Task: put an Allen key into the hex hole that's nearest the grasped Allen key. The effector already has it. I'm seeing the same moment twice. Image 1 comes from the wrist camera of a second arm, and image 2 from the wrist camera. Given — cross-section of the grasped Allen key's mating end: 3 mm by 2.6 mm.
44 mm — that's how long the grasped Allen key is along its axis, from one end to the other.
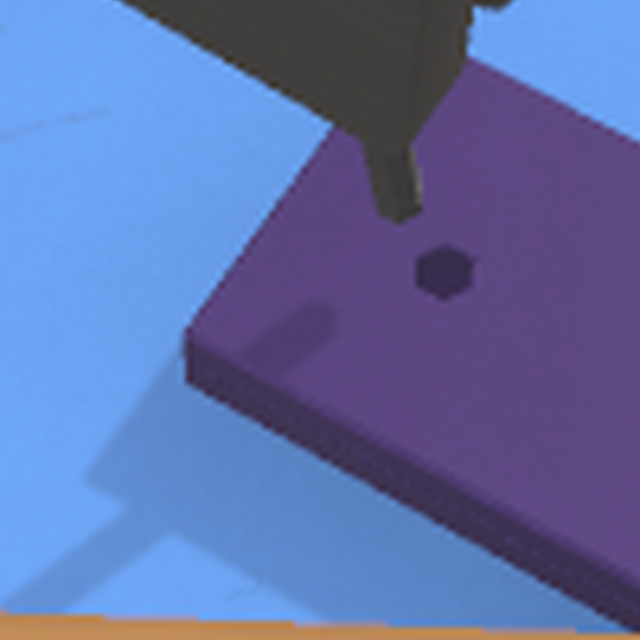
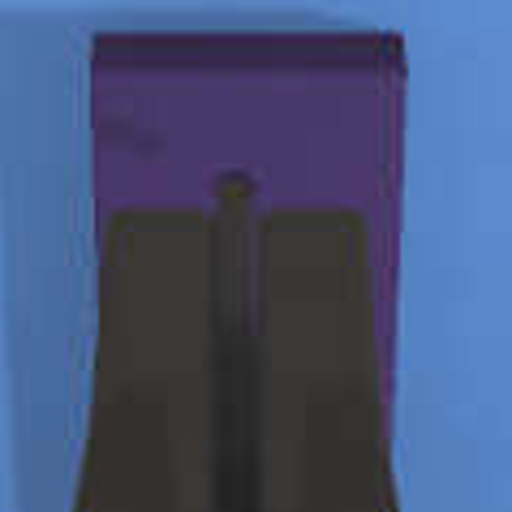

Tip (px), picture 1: (400, 204)
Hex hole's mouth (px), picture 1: (444, 271)
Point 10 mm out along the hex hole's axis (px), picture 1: (445, 187)
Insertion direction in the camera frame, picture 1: [0.02, 0.47, 0.88]
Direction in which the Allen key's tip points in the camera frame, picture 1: [0.14, 0.53, 0.84]
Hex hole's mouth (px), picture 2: (233, 190)
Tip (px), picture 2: (234, 193)
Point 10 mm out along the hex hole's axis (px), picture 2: (233, 259)
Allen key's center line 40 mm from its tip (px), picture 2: (237, 457)
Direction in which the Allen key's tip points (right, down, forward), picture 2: [-0.01, -0.34, 0.94]
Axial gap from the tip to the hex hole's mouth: 5.2 mm
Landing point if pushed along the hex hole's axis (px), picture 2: (234, 159)
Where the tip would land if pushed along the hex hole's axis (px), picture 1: (401, 247)
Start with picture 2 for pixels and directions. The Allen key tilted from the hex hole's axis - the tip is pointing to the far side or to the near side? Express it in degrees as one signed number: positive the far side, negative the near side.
8
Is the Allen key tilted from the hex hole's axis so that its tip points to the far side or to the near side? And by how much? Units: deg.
Far side, 8°
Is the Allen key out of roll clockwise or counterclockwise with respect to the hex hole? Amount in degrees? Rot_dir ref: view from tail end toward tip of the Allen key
Can't tell exactly from this view: probably between 4° clockwise and 27° counterclockwise. I'd look again from closer, or from another side.
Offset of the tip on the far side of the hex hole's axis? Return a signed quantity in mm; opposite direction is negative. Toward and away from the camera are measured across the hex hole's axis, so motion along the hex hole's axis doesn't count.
-3.0
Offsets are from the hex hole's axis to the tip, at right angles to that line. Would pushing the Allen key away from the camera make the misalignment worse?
No
